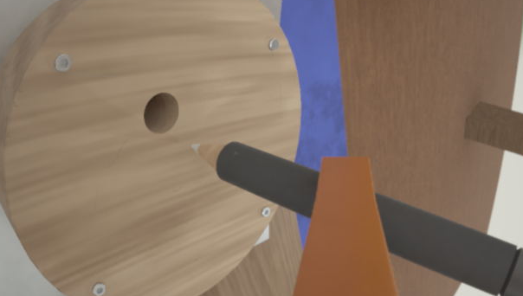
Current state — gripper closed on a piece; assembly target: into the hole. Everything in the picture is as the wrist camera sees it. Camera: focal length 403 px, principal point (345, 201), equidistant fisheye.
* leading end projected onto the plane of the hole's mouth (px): (188, 144)
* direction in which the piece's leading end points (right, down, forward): [-0.85, -0.34, 0.40]
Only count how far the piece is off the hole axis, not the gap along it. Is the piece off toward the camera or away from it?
away
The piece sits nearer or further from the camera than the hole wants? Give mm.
Further, 14.7 mm.
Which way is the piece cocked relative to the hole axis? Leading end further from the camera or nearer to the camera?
nearer
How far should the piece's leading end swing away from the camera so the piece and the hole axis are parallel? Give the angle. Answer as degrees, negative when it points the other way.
5
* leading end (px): (192, 145)
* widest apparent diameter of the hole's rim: 42 px
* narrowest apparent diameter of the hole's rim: 34 px
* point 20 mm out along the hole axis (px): (198, 125)
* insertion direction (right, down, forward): [-0.82, -0.32, 0.47]
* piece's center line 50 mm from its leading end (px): (316, 195)
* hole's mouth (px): (161, 113)
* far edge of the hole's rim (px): (177, 119)
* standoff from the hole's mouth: 2.6 mm
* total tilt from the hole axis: 5°
